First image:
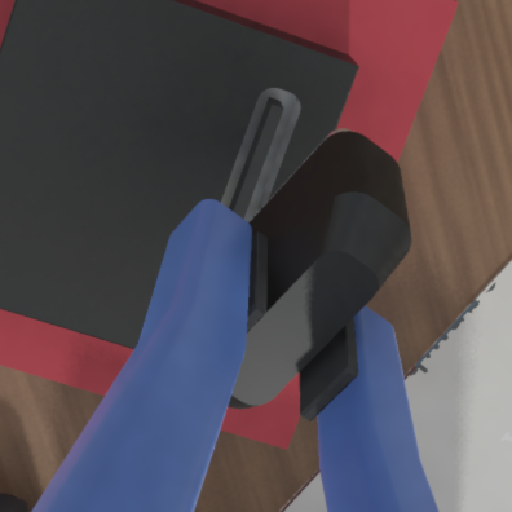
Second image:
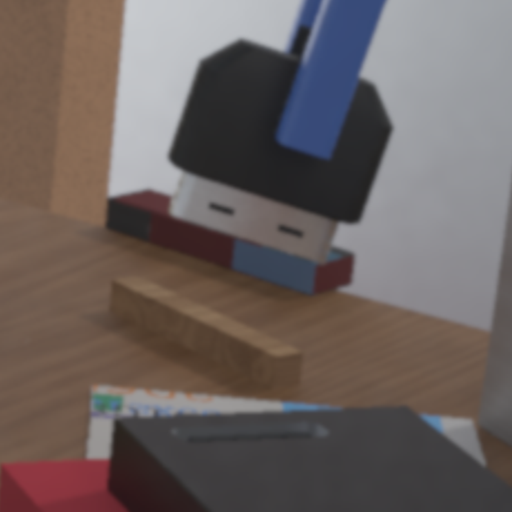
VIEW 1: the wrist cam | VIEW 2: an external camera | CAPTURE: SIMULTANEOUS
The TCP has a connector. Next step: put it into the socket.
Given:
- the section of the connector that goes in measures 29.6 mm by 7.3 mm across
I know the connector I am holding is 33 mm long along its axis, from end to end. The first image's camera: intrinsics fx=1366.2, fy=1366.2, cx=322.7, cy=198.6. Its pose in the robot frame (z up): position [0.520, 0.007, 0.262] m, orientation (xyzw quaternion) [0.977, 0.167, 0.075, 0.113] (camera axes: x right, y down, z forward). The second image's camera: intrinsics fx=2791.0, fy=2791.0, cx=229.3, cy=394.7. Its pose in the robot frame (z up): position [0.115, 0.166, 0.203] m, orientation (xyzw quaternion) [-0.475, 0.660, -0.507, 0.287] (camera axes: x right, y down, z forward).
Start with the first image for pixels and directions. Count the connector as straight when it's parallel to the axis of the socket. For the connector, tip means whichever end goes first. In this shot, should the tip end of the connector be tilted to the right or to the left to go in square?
It should be tilted to the left.
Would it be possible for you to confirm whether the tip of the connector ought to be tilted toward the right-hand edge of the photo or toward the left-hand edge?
It ought to be tilted toward the left-hand edge.
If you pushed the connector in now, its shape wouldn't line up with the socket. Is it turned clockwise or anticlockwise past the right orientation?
It's turned clockwise past it.
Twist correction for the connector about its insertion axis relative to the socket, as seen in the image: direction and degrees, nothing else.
counterclockwise 19°
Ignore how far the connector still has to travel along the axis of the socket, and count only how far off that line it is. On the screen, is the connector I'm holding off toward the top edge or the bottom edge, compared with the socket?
top
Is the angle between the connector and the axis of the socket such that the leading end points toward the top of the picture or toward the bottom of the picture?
up
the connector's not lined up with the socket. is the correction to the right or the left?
to the left
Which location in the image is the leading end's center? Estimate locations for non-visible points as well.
(293, 206)
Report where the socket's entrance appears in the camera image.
(255, 171)
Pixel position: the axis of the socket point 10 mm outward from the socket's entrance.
(258, 185)
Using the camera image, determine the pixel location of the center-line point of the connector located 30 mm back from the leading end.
(294, 317)
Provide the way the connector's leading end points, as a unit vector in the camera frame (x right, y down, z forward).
[-0.02, -0.46, 0.89]
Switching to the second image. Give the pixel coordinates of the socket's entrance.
(251, 431)
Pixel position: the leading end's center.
(247, 237)
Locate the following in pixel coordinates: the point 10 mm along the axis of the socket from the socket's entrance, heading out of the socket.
(257, 380)
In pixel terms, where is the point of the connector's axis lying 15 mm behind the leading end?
(274, 158)
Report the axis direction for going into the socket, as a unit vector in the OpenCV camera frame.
[-0.10, 0.94, 0.32]
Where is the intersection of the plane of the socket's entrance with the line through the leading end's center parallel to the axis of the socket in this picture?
(226, 428)
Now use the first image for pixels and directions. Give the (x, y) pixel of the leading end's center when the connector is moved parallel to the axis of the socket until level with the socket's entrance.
(275, 153)
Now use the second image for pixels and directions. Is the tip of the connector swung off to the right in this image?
No.
